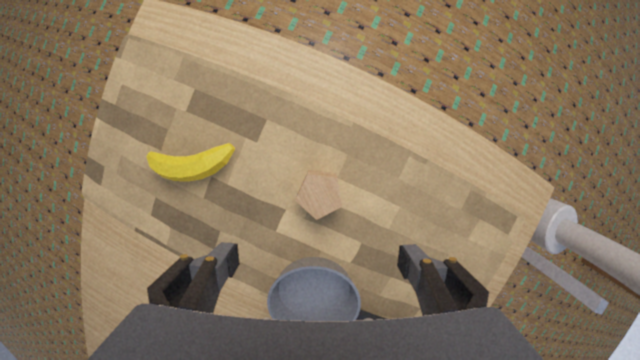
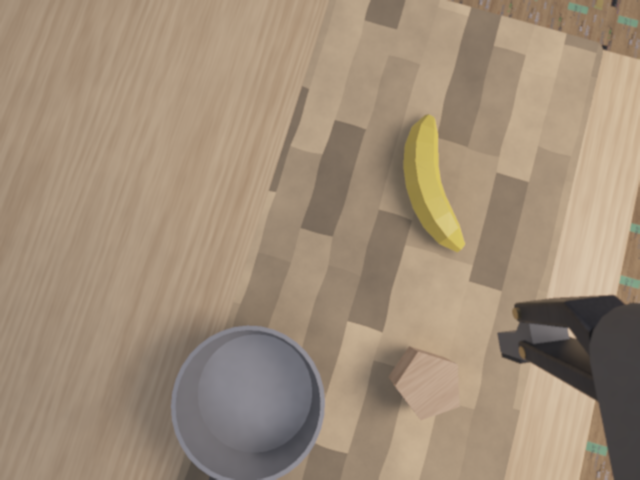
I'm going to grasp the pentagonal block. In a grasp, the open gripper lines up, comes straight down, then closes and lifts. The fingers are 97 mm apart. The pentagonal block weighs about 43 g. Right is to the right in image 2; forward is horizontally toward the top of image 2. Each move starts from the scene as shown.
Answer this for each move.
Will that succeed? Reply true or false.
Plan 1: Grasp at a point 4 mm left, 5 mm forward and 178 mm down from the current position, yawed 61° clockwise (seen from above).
true
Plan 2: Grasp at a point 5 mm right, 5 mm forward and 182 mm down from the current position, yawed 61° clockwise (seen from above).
true
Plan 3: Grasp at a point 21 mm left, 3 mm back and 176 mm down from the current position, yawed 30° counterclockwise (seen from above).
true
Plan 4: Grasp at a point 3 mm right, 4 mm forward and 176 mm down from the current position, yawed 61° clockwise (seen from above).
true
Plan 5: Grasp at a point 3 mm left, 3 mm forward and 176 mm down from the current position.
true
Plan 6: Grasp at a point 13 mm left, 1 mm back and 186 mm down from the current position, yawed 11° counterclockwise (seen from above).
true
